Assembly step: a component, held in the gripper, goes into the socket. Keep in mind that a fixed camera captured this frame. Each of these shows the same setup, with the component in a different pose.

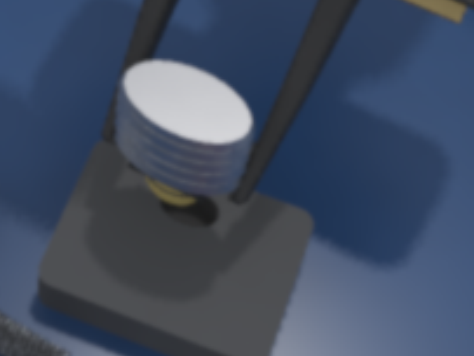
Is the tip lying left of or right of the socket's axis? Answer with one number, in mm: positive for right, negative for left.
-6.2
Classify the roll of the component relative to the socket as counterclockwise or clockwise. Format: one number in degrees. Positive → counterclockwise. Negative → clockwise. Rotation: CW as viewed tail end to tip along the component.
-6
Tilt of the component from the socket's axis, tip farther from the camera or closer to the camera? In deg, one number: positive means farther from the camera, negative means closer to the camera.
0
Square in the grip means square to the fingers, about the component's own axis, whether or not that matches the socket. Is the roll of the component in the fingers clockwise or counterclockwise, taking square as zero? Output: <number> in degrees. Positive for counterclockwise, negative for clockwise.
0

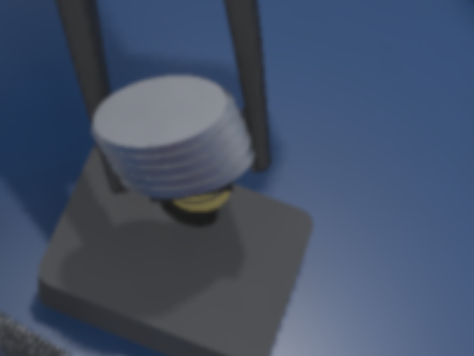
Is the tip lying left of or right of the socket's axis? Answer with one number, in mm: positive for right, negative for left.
3.9
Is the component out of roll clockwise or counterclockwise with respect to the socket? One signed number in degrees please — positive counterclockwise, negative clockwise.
22
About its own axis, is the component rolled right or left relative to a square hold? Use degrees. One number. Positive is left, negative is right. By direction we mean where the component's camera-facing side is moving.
0

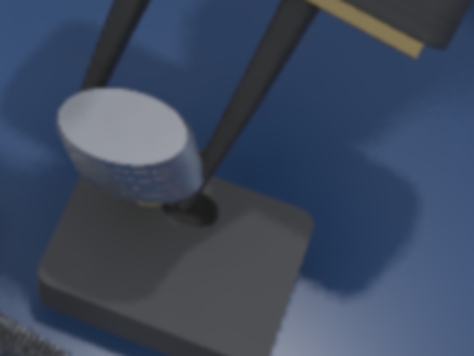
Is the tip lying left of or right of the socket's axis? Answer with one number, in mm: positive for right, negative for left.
-13.7
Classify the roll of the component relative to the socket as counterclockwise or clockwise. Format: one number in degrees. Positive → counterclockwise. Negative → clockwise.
3
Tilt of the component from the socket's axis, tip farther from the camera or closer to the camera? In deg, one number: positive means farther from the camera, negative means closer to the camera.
9
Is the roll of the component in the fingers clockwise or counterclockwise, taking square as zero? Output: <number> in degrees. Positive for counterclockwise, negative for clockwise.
13

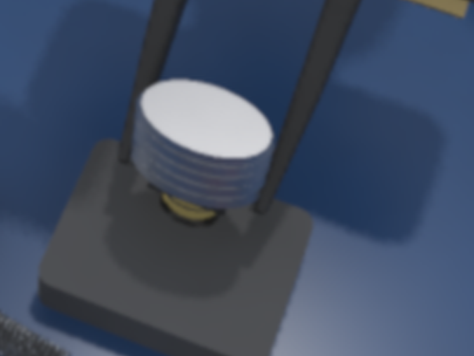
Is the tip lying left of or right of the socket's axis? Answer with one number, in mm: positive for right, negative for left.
0.0
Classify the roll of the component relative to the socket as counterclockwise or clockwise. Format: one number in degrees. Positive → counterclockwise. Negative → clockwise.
0
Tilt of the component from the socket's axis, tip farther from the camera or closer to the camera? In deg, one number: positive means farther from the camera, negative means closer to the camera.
0
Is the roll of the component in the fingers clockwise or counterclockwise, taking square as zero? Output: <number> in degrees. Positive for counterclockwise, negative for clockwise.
0

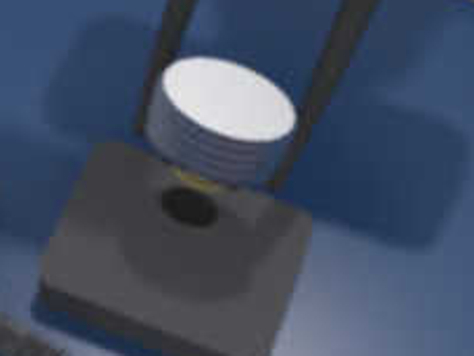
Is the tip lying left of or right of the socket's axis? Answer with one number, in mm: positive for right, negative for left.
1.2
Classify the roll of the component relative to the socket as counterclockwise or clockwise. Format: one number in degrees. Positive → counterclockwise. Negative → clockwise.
1
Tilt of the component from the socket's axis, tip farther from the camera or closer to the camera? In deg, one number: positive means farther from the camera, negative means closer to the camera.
3
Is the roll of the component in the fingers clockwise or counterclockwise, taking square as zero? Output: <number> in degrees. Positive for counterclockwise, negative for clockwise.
1

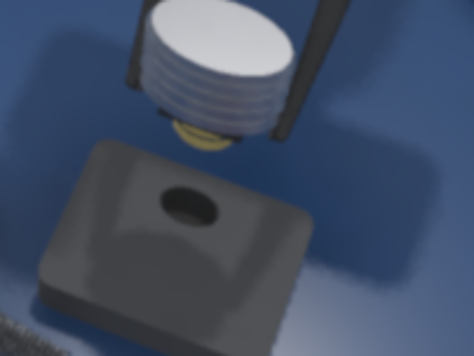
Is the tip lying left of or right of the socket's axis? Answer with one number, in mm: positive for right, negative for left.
0.0
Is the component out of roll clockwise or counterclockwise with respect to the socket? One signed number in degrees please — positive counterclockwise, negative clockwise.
0
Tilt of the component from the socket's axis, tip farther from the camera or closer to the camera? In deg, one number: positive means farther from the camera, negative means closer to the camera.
0
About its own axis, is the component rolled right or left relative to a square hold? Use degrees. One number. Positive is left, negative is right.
0

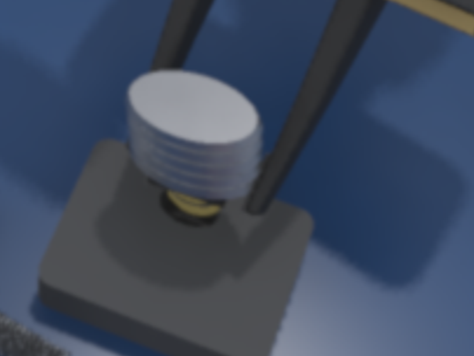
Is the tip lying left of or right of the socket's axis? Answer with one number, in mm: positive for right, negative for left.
1.8
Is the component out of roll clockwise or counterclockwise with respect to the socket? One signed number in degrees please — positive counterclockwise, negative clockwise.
-2
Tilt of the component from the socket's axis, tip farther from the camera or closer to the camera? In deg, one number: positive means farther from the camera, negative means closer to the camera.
-2
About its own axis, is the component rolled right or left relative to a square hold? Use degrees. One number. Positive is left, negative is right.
-10

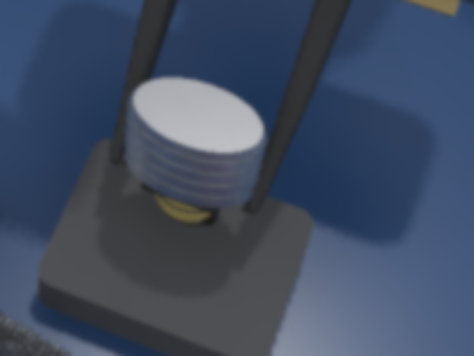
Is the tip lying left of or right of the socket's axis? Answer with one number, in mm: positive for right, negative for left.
-1.7
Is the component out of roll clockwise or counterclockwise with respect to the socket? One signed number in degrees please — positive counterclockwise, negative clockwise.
0
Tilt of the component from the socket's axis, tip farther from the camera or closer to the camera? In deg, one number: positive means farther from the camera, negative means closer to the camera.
-2
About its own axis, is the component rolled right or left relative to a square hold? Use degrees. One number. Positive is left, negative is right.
0
